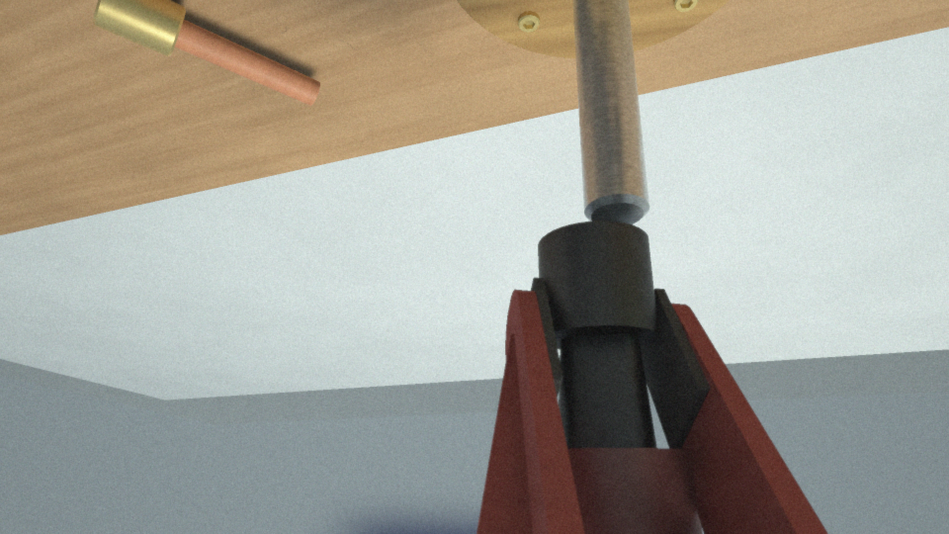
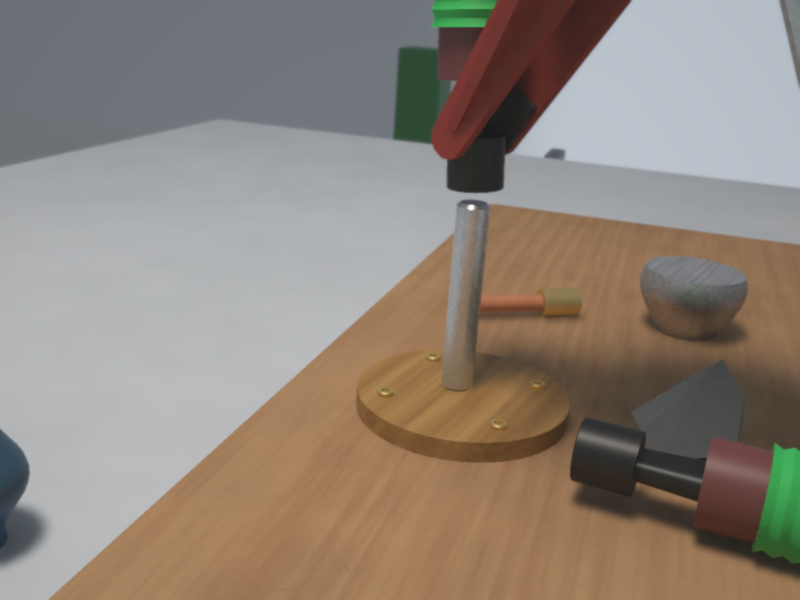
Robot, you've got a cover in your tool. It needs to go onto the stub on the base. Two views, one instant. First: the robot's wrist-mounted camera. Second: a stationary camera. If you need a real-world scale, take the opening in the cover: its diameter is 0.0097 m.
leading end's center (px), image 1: (592, 242)
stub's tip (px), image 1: (617, 215)
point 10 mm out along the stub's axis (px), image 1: (622, 279)
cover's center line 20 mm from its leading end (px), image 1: (601, 378)
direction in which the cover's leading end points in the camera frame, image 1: [0.00, -0.94, 0.34]
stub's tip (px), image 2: (473, 202)
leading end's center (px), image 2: (475, 187)
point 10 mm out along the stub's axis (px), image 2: (477, 166)
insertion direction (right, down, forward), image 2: [-0.07, 0.94, 0.34]
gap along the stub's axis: 3 mm
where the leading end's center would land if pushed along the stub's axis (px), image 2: (474, 199)
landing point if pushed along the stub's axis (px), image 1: (591, 222)
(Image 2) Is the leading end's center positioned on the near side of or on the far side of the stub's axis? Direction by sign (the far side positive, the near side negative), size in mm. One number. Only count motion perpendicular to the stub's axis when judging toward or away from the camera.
4
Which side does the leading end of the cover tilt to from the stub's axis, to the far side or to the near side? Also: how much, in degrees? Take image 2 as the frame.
1° to the near side
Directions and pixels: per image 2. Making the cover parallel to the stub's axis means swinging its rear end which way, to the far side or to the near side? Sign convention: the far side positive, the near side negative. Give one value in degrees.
-1
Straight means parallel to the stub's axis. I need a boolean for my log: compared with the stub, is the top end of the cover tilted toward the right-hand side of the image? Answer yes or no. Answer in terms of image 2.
no
